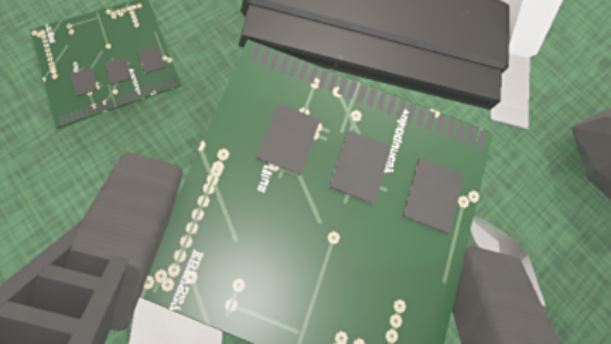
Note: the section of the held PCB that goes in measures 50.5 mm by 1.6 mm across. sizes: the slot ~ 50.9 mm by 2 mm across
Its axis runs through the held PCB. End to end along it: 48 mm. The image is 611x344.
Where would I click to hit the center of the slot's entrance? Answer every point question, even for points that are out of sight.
(370, 73)
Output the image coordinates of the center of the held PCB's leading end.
(368, 86)
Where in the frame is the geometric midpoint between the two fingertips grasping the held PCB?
(318, 232)
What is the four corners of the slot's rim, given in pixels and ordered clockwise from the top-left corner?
(249, 40), (489, 101), (485, 105), (248, 44)
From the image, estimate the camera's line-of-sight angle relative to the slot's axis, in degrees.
63°
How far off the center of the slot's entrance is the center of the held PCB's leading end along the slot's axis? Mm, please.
4 mm
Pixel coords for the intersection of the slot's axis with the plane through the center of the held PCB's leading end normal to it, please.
(367, 92)
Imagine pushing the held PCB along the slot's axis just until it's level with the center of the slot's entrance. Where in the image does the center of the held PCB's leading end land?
(371, 66)
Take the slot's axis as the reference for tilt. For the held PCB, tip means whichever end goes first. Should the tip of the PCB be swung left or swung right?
It should be swung left.
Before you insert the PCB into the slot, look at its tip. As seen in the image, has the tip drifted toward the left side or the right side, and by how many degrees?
The right side, 10 degrees
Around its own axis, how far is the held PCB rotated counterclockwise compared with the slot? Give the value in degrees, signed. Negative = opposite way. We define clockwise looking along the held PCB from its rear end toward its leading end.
+4
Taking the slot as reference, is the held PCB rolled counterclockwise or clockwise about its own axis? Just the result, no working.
Counterclockwise
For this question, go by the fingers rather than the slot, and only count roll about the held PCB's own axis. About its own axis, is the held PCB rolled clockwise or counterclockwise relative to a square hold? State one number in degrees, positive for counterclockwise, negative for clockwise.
+5
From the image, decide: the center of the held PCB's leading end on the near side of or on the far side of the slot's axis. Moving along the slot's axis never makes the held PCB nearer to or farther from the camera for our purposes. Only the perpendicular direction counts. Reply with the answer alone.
Near side
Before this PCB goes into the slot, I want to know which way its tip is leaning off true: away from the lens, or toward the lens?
Toward the lens
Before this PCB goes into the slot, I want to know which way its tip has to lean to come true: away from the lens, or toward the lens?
Away from the lens
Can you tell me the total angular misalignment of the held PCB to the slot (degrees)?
11°
